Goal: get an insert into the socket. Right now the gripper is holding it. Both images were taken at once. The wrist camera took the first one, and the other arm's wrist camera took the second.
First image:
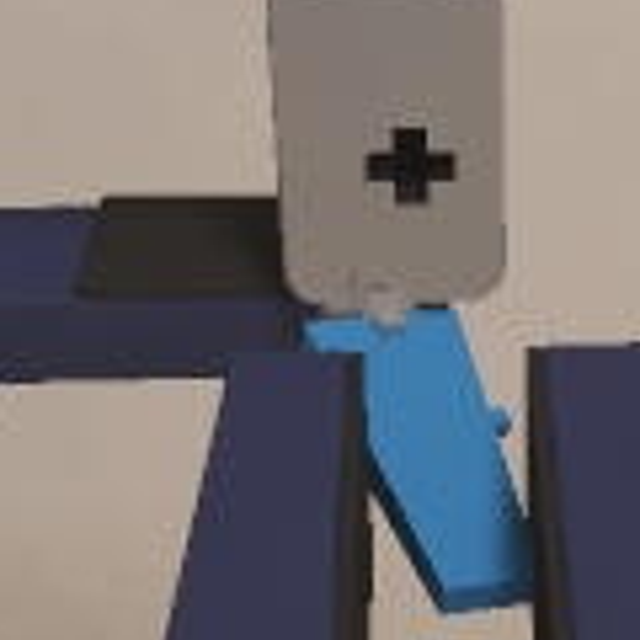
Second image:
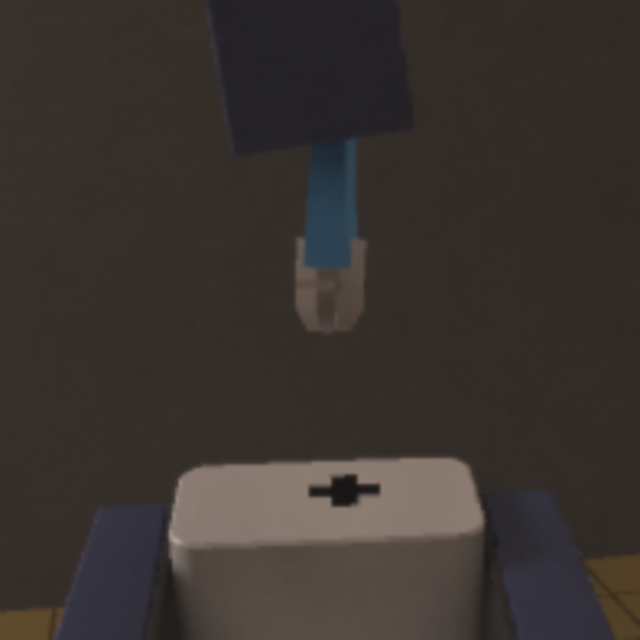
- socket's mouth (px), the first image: [410, 166]
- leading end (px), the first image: [357, 287]
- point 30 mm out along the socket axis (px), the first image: [411, 362]
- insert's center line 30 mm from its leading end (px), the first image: [463, 531]
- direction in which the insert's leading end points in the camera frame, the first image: [-0.27, -0.58, 0.77]
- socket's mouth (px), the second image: [344, 490]
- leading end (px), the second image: [329, 331]
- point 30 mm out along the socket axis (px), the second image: [336, 238]
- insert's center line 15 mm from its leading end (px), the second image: [333, 190]
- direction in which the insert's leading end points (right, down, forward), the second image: [-0.03, 0.99, 0.14]
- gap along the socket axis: 21.0 mm
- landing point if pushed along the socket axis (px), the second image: [335, 507]
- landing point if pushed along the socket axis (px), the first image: [361, 157]

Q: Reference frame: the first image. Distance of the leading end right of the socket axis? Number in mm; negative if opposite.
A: -4.5

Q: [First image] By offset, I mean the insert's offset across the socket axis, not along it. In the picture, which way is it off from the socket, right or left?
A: left

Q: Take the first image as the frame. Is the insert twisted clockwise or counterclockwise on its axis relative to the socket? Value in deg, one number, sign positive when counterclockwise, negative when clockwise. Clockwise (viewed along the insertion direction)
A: -8

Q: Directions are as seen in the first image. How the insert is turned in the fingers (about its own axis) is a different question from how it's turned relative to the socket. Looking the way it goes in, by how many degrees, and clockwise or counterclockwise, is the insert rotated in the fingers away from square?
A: It's rotated 8° clockwise away from square.

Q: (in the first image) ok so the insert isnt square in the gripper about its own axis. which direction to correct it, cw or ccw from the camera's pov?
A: ccw

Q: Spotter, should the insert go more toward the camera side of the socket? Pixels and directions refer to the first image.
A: No

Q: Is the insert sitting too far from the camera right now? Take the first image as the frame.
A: No

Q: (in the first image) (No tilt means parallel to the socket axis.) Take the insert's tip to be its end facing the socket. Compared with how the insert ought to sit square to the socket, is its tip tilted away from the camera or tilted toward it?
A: Toward it

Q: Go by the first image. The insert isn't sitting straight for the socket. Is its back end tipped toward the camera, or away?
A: Away

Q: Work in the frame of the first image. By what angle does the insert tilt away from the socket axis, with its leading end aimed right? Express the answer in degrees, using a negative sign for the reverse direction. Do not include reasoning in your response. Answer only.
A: -16

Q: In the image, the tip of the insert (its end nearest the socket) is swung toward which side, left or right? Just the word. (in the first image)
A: left

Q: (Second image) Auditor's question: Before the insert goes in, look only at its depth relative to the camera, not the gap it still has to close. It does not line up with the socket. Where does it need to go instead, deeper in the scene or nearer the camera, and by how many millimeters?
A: Deeper in the scene, 4.4 mm

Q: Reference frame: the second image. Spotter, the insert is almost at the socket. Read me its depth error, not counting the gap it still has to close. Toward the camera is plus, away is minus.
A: +4.4 mm
